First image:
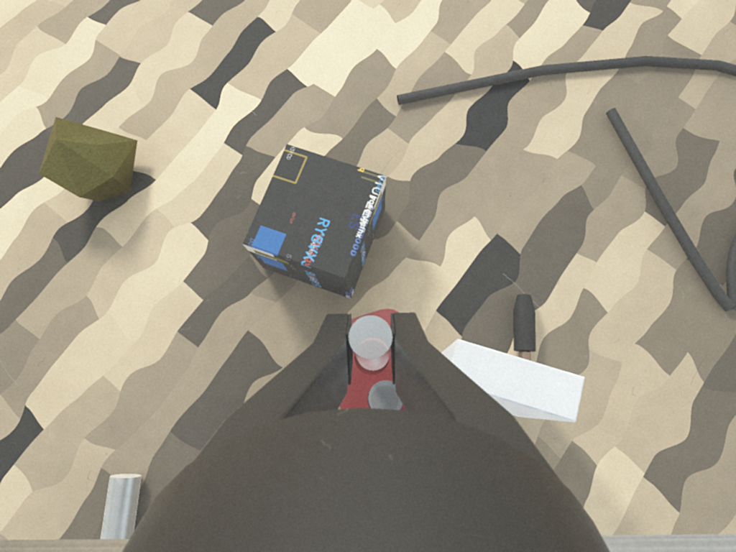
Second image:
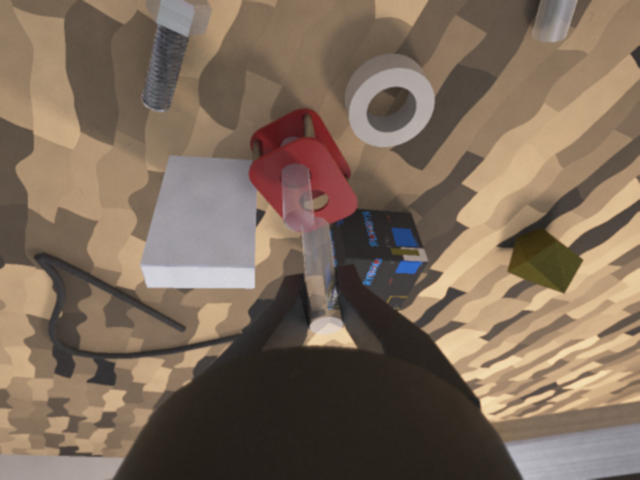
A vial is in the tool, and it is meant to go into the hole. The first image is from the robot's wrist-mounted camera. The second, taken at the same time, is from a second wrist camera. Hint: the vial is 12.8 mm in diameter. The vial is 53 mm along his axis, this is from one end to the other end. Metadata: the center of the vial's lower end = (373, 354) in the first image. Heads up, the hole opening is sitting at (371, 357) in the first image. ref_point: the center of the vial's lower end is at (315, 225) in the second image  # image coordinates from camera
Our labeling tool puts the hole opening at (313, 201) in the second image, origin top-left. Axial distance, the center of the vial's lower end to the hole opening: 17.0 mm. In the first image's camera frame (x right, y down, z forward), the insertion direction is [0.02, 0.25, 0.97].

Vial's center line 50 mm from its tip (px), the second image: (325, 318)
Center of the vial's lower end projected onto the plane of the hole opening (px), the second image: (312, 201)
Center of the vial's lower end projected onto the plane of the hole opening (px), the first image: (373, 357)
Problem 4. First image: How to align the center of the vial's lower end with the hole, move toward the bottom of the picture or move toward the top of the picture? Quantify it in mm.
0 mm
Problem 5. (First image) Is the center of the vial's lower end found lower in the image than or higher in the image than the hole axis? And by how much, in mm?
0 mm
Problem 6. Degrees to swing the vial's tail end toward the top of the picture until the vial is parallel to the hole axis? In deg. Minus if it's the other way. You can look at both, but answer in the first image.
0.0
